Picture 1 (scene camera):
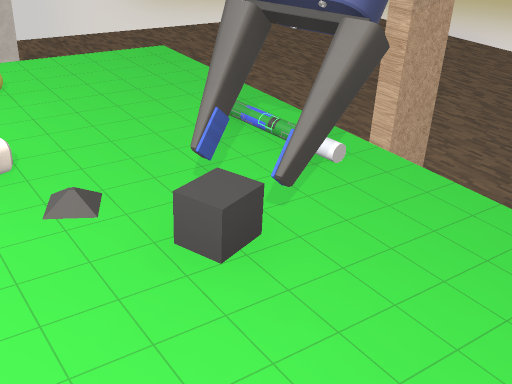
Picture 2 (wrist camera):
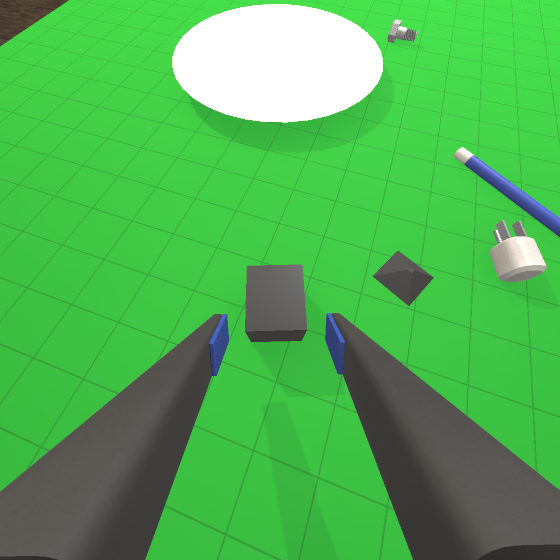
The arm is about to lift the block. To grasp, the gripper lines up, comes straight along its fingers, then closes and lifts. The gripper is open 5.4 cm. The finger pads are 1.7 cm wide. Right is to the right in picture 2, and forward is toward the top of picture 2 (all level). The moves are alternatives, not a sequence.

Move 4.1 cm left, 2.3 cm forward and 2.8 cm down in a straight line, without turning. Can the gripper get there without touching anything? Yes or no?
No

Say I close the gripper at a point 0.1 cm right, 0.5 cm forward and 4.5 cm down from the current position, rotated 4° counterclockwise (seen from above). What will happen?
A finger hits the table on the way in.

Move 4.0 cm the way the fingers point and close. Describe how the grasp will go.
It's held firmly, and lifts cleanly.

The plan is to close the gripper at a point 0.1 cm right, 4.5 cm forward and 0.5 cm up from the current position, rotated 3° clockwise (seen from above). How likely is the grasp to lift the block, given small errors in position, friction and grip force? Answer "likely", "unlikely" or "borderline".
unlikely

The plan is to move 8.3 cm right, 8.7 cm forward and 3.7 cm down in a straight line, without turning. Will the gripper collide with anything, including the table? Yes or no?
Yes

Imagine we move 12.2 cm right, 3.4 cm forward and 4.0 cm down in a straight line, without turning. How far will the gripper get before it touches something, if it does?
About 1.0 cm
